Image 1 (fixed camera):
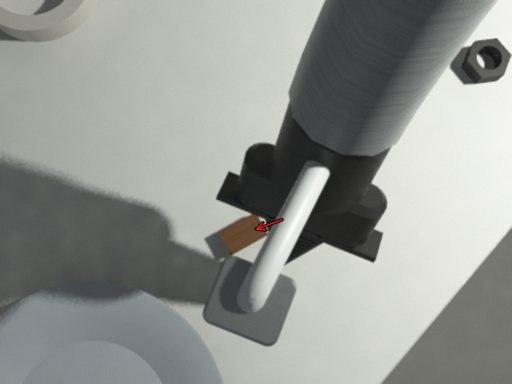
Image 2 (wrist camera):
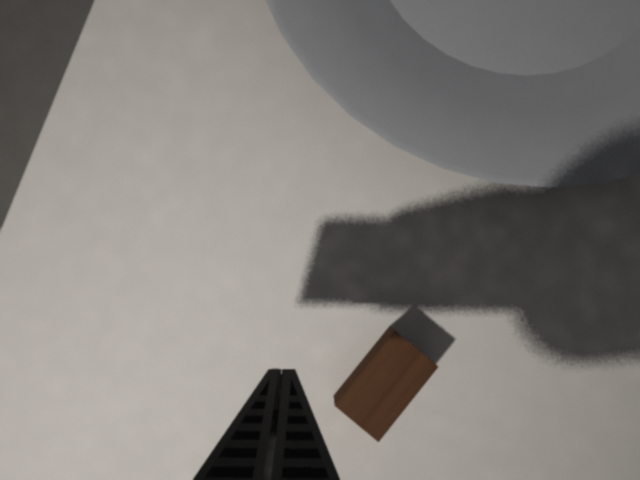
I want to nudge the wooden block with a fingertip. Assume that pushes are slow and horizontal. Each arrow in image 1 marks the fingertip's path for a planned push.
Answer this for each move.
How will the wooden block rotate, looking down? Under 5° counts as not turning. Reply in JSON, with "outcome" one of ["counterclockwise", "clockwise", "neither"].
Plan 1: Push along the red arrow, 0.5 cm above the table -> {"outcome": "neither"}
